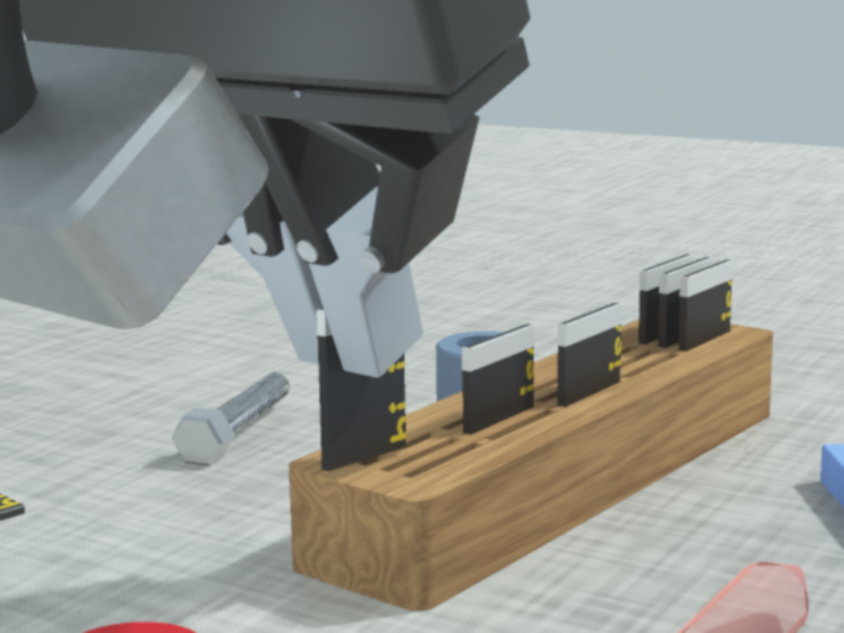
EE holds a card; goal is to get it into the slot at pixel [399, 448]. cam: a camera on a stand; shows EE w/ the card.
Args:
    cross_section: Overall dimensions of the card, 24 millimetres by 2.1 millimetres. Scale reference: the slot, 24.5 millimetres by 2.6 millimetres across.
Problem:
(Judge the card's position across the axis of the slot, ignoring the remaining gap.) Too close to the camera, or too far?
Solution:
Too close.

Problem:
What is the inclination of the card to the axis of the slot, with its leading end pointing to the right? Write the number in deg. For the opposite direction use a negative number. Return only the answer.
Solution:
0

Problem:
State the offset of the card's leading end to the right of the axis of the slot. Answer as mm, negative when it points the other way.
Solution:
-7.1

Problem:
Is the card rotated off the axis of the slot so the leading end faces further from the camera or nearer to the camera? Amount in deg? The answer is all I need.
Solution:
6° nearer

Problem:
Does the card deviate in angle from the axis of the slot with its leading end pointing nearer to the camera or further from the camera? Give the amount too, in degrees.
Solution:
6° nearer
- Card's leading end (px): [365, 458]
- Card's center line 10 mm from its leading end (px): [363, 410]
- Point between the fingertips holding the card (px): [360, 346]
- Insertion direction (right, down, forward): [0.02, 0.97, 0.26]
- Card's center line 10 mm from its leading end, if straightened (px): [363, 411]
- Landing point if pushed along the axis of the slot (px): [365, 469]
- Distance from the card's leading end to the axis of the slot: 14.0 mm
